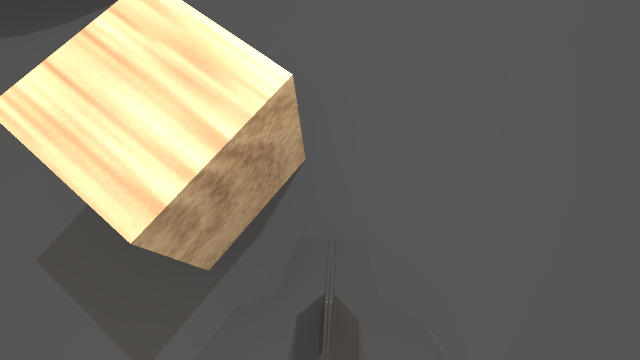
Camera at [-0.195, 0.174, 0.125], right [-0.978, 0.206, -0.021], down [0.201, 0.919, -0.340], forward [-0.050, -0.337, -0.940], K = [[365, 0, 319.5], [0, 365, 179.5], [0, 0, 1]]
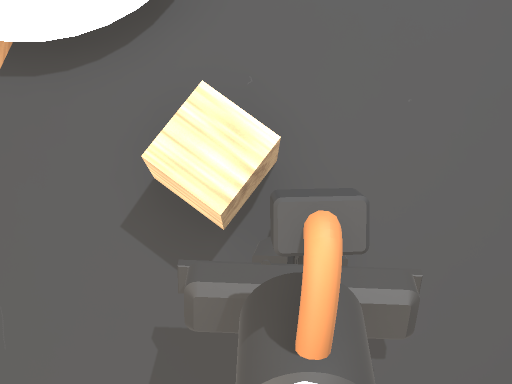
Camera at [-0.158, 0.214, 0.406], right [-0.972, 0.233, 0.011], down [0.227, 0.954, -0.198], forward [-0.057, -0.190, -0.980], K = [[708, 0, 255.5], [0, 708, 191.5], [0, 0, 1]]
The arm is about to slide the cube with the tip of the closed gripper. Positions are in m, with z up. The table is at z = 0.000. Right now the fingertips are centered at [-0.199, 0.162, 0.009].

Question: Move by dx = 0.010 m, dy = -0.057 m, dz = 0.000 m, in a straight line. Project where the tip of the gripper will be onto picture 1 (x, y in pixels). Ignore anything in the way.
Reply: [269, 114]

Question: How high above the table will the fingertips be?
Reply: 0.009 m

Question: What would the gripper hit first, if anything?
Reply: The cube

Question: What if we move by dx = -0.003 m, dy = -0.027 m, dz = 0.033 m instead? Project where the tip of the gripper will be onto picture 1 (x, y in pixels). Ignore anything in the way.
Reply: [320, 140]
